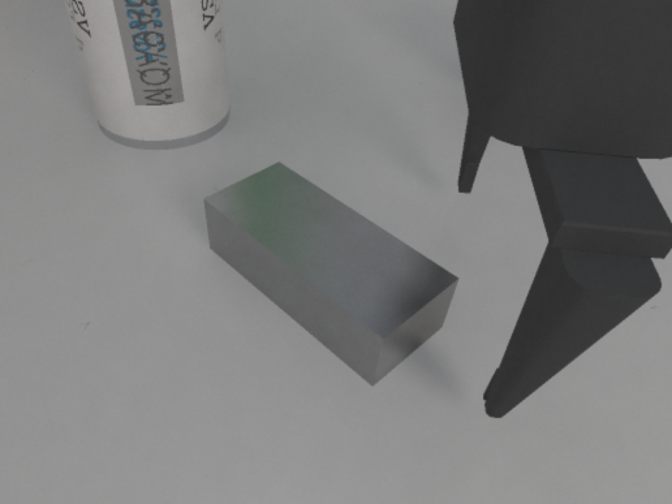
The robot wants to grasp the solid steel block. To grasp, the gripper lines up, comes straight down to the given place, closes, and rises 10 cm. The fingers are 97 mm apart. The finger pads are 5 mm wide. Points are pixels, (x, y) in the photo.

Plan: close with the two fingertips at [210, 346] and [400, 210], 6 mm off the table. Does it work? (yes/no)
yes
